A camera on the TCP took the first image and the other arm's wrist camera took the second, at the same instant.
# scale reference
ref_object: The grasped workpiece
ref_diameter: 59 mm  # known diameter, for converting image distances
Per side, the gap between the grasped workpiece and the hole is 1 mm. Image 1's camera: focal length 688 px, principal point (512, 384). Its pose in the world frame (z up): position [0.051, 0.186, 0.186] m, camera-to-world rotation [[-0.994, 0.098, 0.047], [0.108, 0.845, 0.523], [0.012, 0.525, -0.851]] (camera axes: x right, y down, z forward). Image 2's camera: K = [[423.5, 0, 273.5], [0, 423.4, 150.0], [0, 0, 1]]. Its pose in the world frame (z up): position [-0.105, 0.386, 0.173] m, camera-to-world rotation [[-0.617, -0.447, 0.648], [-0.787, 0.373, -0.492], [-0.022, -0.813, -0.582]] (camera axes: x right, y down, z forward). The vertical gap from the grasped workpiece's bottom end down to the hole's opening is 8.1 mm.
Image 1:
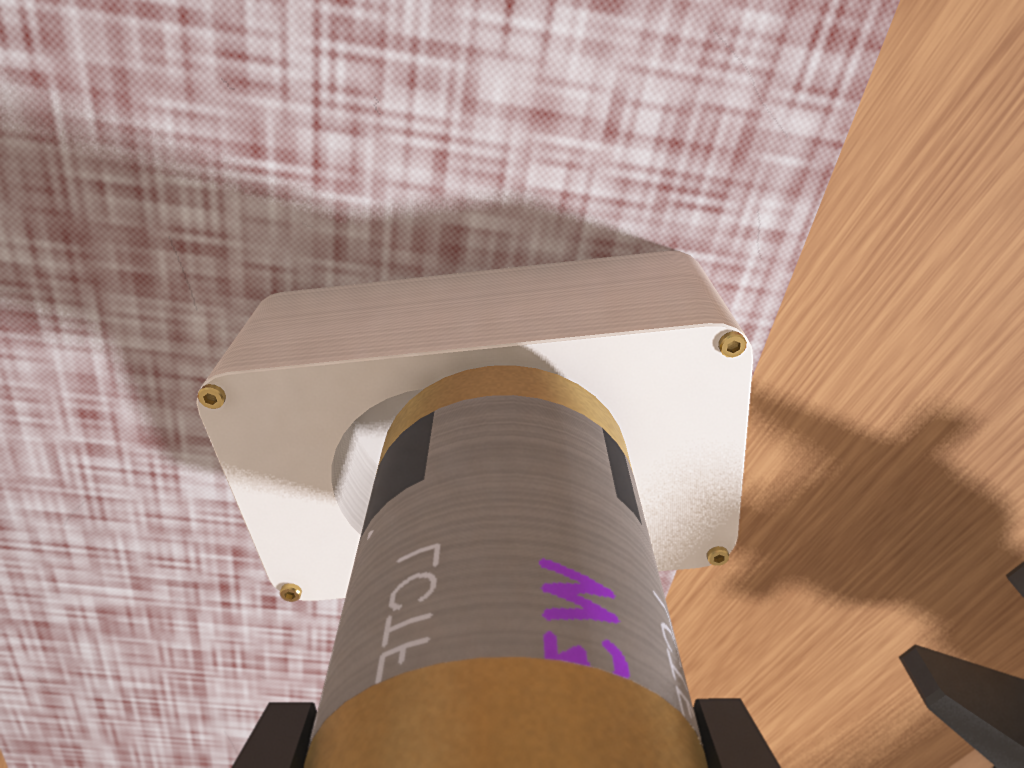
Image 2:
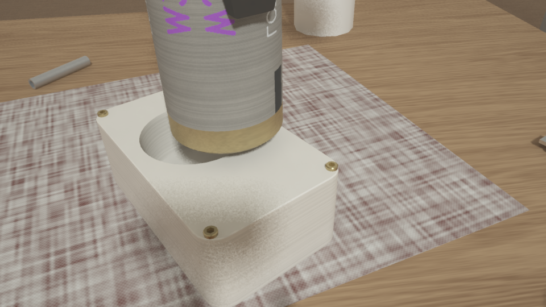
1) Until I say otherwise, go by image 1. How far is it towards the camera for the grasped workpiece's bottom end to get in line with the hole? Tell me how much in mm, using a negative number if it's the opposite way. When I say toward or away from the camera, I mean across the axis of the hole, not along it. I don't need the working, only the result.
-14

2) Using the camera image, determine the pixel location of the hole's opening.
(448, 486)

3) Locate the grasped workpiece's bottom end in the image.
(504, 466)

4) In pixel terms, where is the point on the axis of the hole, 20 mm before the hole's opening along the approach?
(443, 540)

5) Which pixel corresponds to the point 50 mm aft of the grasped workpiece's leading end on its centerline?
(505, 639)

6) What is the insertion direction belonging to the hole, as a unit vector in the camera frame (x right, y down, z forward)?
[-0.01, -0.53, 0.85]

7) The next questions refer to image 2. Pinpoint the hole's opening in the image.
(195, 131)

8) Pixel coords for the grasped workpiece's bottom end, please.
(227, 123)

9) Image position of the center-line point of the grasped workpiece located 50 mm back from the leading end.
(218, 31)

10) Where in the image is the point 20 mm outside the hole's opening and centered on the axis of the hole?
(191, 99)

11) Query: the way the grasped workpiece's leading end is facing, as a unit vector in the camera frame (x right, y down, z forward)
[0.02, 0.81, 0.58]

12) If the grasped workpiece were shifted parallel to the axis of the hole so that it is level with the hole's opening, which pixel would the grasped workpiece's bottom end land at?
(228, 136)

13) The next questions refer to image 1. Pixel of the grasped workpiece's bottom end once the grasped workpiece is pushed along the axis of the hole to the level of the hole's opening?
(504, 446)

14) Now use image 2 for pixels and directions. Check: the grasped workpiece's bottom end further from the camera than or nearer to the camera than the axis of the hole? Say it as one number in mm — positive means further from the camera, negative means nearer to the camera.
-9

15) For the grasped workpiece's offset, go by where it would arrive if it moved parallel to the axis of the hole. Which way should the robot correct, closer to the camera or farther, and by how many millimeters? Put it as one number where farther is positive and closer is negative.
+9 mm
